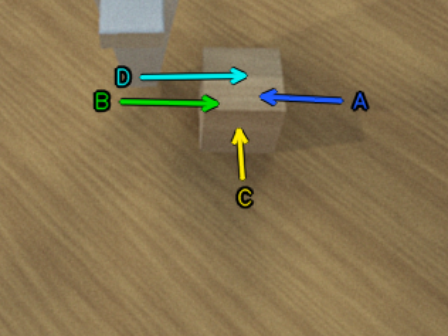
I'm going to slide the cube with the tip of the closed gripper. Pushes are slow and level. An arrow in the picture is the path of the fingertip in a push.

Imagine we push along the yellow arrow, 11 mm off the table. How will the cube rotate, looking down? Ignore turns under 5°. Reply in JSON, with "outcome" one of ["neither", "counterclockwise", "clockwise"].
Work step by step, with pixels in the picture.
The push goes from [242, 178] to [239, 130].
In the picture, it goes mostly up.
The center of mass is at [239, 101]. Projected to the push's height, it's at [238, 106].
The push's line passes through the center of mass.
Pushing up, through the center of mass, slides it with almost no turn.
Answer: {"outcome": "neither"}
